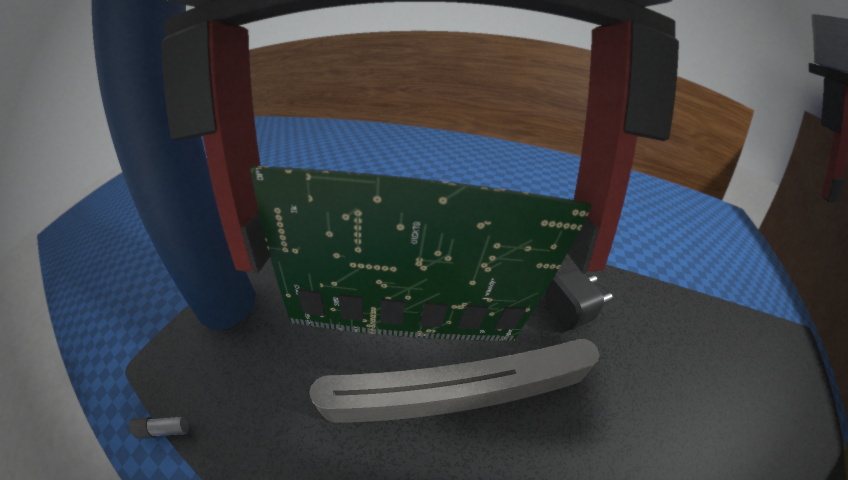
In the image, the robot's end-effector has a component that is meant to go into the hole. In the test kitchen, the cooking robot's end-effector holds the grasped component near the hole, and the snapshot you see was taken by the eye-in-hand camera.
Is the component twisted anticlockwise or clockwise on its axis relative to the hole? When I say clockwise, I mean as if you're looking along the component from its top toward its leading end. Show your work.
Across its leading end, its midline runs from (296, 322) to (508, 339)
Matched to the hole, that would run from (293, 334) to (505, 327)
So it's rolled about 8° clockwise
Answer: clockwise

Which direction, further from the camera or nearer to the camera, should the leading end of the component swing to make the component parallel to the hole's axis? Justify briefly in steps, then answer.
If it were straight, the component would be seen about 34° from end-on
It's seen about 32° from end-on
Its top leans 34 - 32 = 2° nearer to the camera, so its leading end points further from the camera
Answer: nearer

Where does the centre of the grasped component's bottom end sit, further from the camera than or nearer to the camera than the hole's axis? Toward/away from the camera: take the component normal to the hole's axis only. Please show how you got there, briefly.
Leading end at (404, 335), hole at (427, 386)
Gap along the axis ≈ 39.8 mm
Pushed straight in, it lands at (406, 380)
Its miss has a component of 6.3 px further from the camera
Scale that way ≈ 1.81 px/mm
Offset = 6.3 / 1.81 = 3.5 mm
Answer: further

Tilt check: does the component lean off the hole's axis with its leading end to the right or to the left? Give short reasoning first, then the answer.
Leading end at (404, 335)
50 mm back along its center line: (420, 236)
If it were straight, that would be at (398, 229)
The difference has a component of 21.8 px to the right
At about 3.7 px/mm, that's 21.8 / 3.7 = 5.9 mm
Its top leans asin(5.9 / 50) = 7° that way, so its leading end points to the left
Answer: left
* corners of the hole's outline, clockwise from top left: (335, 390), (512, 369), (514, 374), (335, 395)
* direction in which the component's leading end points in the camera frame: [-0.12, 0.77, 0.63]
